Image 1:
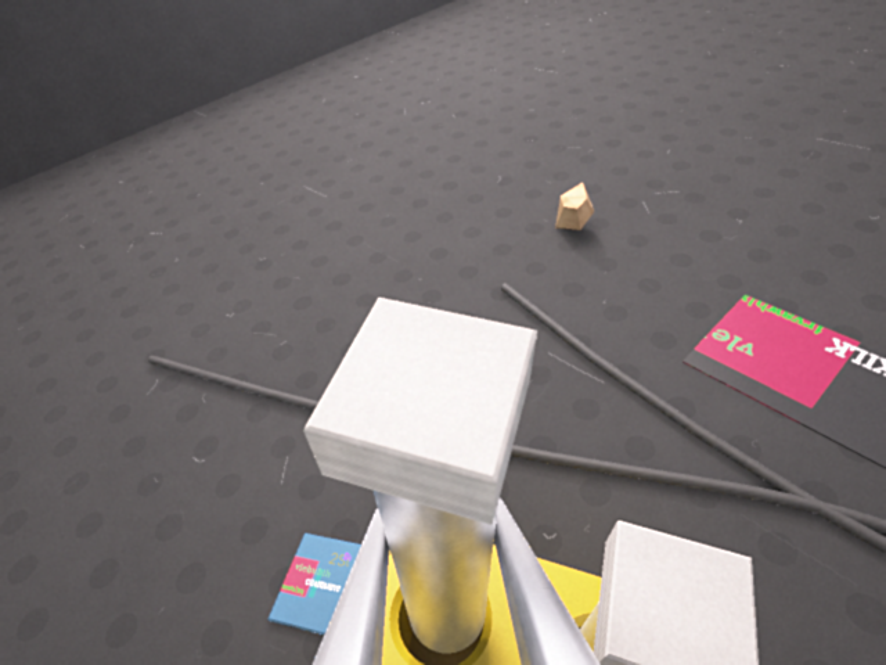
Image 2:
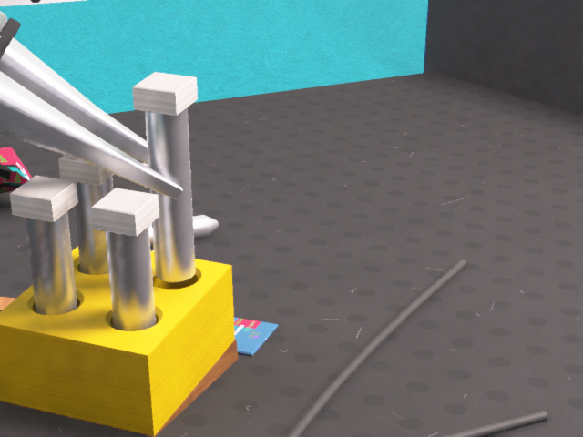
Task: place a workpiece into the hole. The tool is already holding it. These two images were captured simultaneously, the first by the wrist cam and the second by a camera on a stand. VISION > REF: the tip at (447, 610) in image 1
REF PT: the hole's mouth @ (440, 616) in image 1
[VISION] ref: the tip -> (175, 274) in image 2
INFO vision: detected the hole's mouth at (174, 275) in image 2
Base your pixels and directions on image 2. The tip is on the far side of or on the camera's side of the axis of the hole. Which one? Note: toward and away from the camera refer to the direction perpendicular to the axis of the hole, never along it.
camera's side
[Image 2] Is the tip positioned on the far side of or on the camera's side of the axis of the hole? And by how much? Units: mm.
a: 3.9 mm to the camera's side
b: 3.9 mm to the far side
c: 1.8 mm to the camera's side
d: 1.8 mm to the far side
c
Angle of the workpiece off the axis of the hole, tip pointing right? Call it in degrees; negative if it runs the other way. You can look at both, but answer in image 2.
0
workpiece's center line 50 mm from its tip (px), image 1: (440, 530)
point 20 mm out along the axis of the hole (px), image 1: (438, 591)
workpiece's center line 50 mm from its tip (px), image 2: (170, 176)
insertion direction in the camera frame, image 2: [0.02, 0.90, 0.44]
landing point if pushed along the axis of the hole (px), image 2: (175, 277)
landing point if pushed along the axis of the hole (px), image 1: (447, 612)
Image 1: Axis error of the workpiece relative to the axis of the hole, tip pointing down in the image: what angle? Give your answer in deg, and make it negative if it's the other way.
0
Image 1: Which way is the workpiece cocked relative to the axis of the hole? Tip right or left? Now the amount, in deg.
0°
